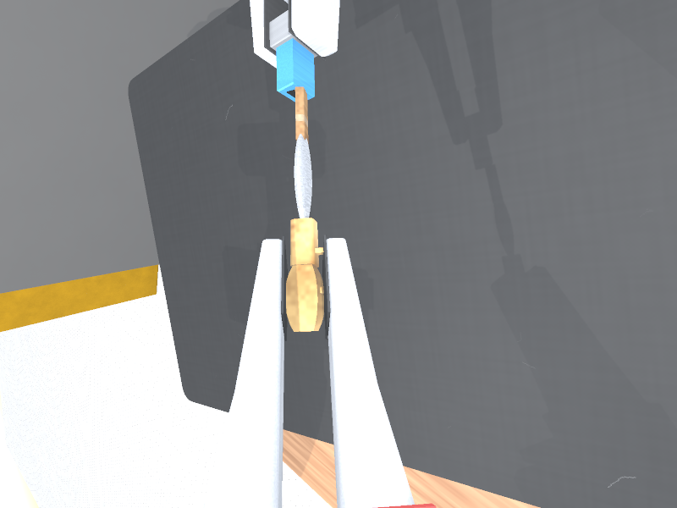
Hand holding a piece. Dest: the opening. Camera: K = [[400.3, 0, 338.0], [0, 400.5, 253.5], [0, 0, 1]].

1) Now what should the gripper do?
Twist the piece 26.0° anticlockwise, as seen from its back end. Shift the piece 1.7 mm to the left and 2.2 mm away from the viewer. Then slide it straight in.

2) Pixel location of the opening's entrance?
(296, 94)

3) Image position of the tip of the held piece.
(301, 91)

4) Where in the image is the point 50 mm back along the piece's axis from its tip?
(304, 245)

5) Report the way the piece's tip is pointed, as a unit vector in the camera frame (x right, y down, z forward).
[-0.03, -0.98, 0.18]

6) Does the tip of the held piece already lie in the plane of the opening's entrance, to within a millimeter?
yes

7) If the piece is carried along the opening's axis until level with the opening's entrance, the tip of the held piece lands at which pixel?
(301, 90)

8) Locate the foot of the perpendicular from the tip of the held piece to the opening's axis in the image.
(296, 95)
